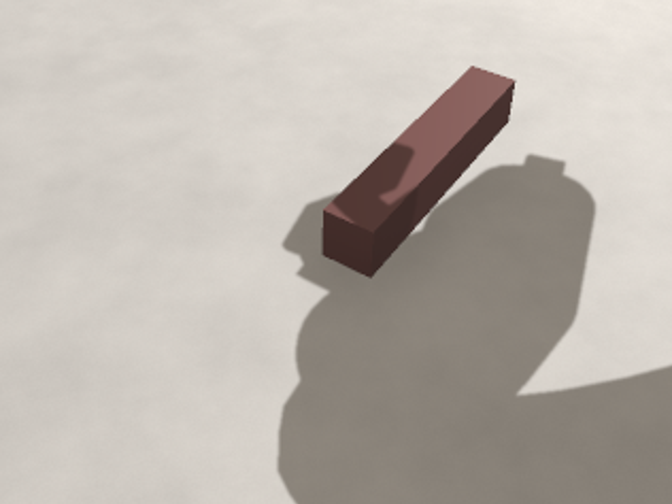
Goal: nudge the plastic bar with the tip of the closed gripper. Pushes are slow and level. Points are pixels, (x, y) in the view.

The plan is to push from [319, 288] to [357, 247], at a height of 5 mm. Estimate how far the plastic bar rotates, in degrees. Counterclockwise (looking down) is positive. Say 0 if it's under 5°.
0
